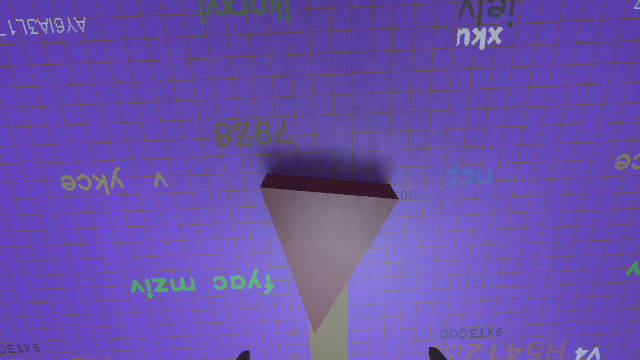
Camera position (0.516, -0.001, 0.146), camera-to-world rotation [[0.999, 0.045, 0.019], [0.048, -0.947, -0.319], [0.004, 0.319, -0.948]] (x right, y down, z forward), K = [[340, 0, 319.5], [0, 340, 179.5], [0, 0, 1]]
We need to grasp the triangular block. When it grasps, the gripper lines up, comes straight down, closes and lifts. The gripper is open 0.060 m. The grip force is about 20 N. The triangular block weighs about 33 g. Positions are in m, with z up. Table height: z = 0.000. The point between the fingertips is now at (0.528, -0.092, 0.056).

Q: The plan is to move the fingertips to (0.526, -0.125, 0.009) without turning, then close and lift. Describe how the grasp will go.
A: The fingers miss it, and close on air.
